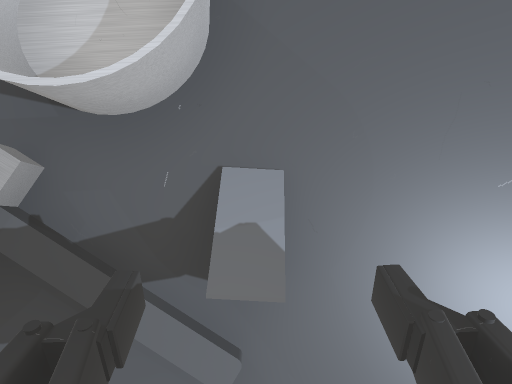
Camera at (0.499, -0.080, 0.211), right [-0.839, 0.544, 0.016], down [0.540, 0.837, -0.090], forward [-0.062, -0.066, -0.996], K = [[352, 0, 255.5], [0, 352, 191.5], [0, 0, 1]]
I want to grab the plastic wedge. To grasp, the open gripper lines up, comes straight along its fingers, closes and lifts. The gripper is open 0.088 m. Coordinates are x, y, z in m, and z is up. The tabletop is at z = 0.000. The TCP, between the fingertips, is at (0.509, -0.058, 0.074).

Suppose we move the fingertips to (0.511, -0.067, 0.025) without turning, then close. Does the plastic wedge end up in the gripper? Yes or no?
Yes

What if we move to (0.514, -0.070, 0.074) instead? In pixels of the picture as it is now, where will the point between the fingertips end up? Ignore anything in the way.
(232, 267)

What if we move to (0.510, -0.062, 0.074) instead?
(252, 277)
